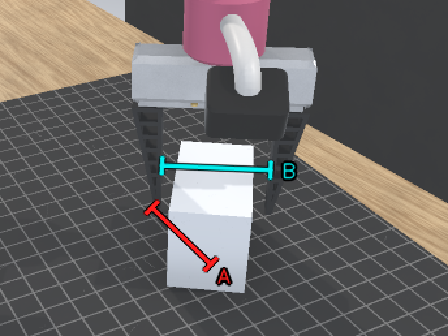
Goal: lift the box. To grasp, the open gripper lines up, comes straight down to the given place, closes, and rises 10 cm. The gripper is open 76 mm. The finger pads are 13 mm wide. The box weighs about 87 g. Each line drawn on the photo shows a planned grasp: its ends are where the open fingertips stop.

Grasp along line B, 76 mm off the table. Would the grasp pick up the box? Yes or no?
No
